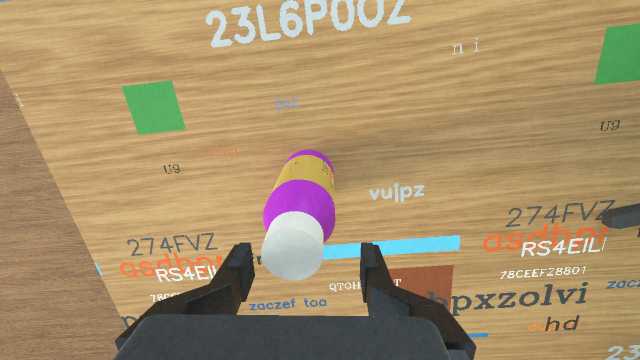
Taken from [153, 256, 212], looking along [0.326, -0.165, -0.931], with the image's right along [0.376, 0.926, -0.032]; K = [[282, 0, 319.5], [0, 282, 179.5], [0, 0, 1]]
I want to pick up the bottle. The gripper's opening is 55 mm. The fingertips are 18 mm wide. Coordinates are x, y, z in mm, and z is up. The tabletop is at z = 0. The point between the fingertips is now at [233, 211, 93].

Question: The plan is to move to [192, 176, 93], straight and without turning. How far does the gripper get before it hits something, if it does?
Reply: About 22 mm

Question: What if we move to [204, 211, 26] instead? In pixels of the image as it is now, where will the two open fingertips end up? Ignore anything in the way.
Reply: [258, 169] and [337, 168]

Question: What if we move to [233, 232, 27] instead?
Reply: [301, 194] and [377, 194]

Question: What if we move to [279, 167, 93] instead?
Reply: [221, 341] and [313, 342]

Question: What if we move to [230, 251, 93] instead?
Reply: [322, 231] and [436, 231]
